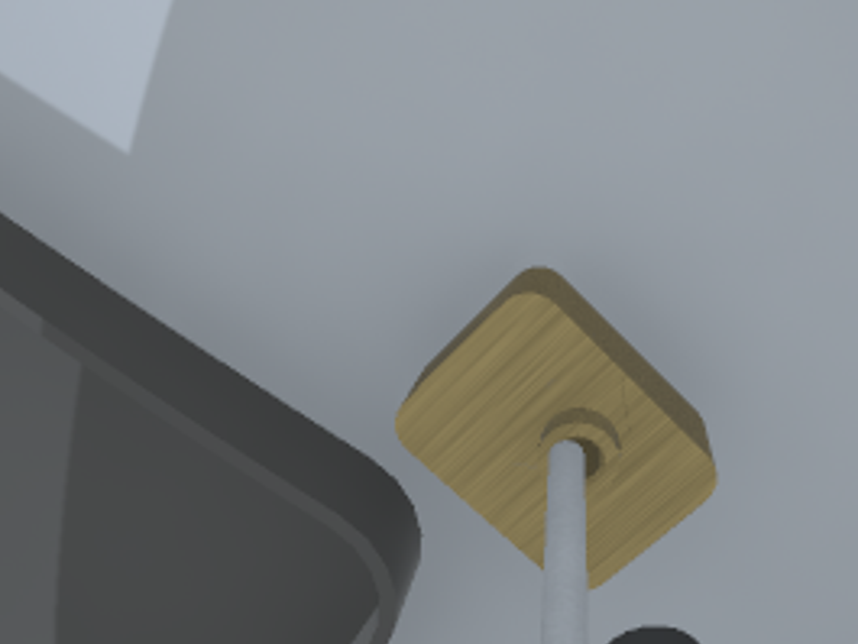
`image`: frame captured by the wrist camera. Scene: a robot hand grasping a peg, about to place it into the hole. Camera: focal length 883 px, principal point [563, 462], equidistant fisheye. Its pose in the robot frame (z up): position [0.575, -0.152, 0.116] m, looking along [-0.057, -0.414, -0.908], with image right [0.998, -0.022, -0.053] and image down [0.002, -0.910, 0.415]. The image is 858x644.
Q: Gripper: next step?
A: Swing the peg's tail end 3° left and 5° towards the camera, pivoting on its tip. Move the peg 1.5 mm right and 0.6 mm away from the camera. Then slide it straight in.

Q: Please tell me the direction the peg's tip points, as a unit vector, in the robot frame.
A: [-0.04, 0.10, -0.99]

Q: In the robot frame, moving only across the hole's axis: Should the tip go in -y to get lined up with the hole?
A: yes

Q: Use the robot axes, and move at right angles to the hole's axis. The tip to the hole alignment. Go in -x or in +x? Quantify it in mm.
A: 1.4 mm +x

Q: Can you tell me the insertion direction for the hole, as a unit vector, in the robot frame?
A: [0.00, 0.00, -1.00]

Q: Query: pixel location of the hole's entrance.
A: [578, 460]

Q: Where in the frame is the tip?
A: [566, 456]

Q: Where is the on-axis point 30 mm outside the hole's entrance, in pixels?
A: [566, 593]

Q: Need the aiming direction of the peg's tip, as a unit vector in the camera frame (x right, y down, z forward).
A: [0.01, -0.50, 0.87]

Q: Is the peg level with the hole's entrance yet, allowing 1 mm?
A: yes

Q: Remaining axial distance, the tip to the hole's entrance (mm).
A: 0.4 mm

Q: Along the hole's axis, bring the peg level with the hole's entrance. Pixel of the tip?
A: [566, 455]
